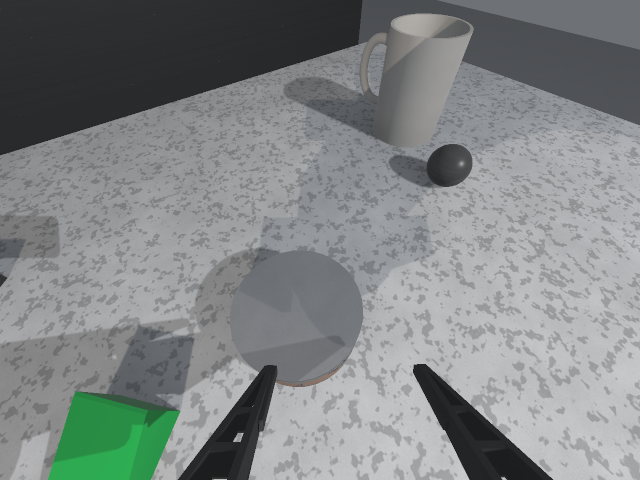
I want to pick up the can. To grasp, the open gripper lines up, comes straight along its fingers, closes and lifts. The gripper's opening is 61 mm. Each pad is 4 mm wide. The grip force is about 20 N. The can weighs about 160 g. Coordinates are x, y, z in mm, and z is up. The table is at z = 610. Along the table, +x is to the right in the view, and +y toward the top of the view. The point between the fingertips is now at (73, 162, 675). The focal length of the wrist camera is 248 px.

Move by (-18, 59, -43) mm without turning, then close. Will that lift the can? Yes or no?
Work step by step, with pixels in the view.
Open fingertips: (269, 287) and (352, 286)
Their height above the table: 22 mm
Way in: a finger hits the can at (260, 301).
Answer: No
